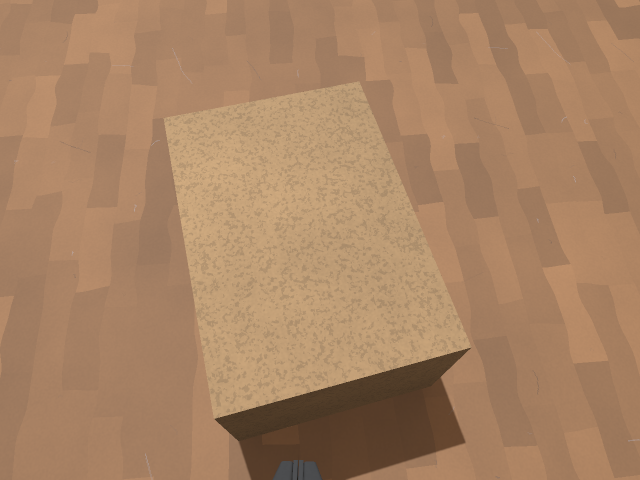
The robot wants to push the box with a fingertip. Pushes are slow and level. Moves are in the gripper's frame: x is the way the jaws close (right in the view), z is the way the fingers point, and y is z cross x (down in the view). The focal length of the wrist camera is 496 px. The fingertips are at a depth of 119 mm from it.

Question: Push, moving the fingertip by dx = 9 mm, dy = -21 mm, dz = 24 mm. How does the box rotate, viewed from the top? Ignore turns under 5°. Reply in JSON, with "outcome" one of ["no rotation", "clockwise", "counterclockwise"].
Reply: {"outcome": "counterclockwise"}
